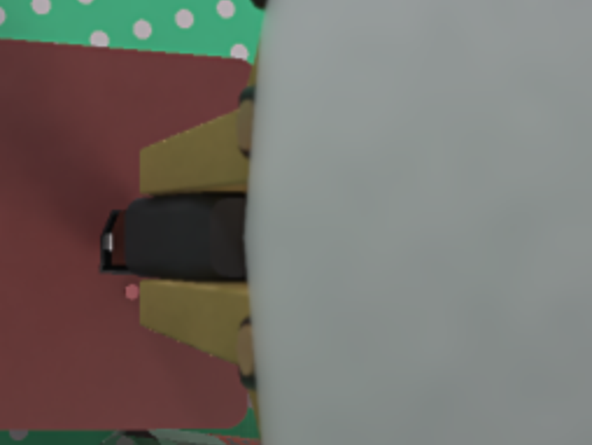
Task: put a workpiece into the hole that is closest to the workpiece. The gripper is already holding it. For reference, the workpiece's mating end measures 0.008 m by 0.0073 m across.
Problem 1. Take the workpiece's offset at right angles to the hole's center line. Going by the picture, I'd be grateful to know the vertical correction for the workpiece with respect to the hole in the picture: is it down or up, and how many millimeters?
Down, 0.8 mm
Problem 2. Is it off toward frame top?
Yes
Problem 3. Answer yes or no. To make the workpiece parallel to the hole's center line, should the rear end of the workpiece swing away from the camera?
yes
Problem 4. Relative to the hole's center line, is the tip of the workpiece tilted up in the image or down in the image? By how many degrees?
down, 1°
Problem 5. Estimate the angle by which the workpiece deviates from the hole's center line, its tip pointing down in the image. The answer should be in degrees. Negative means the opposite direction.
1
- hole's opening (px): [133, 242]
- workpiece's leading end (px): [139, 237]
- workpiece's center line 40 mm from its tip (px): [239, 237]
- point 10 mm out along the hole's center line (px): [159, 244]
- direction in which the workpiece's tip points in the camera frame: [-0.23, 0.04, 0.97]
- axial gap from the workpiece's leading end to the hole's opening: 2.4 mm
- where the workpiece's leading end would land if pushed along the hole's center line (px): [133, 236]
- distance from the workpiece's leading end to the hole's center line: 0.8 mm
